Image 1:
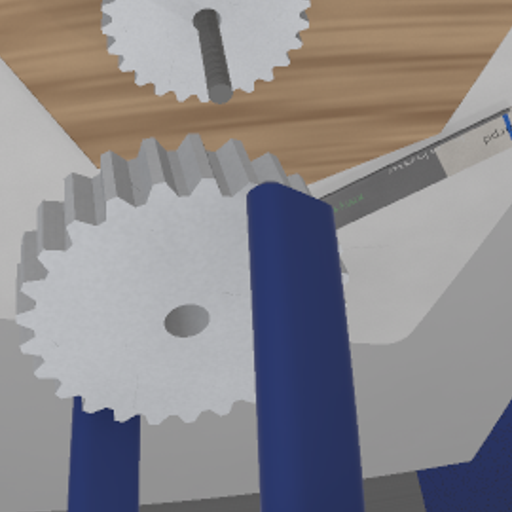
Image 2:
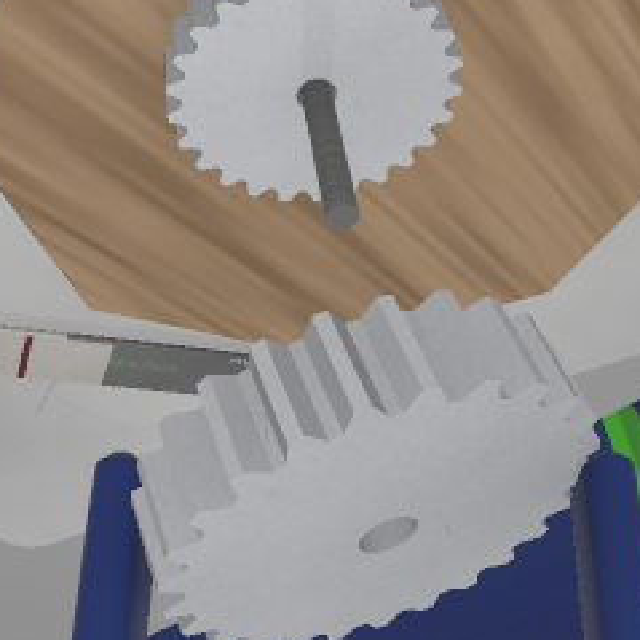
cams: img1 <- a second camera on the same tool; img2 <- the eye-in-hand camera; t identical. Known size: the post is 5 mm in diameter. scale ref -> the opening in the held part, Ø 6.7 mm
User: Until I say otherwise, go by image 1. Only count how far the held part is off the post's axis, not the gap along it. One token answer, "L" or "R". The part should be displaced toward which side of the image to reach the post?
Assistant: R
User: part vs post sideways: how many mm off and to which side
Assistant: 11.9 mm, left
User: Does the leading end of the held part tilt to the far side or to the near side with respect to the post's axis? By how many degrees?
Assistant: Far side, 9°
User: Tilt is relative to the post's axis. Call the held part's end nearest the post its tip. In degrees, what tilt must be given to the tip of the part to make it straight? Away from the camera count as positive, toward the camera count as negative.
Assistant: -9°
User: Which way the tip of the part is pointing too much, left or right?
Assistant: It points too much to the left.
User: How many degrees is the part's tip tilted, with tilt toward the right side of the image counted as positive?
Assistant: -6°
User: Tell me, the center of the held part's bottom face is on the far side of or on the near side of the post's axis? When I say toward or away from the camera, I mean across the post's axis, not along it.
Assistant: Near side
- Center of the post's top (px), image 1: (220, 94)
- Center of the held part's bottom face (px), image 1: (175, 271)
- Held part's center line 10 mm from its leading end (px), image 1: (185, 316)
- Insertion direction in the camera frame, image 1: [-0.10, -0.79, 0.61]
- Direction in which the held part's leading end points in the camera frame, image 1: [-0.18, -0.66, 0.73]
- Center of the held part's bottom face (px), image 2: (351, 451)
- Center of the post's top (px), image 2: (342, 217)
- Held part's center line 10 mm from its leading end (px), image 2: (384, 526)
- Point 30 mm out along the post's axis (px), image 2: (378, 383)
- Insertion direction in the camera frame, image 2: [-0.18, -0.85, 0.49]
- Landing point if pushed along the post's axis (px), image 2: (298, 169)
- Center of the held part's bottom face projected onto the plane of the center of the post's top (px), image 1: (160, 94)
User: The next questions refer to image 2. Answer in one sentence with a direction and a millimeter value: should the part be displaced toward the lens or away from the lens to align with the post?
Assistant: It should be displaced 11.1 mm away from the lens.
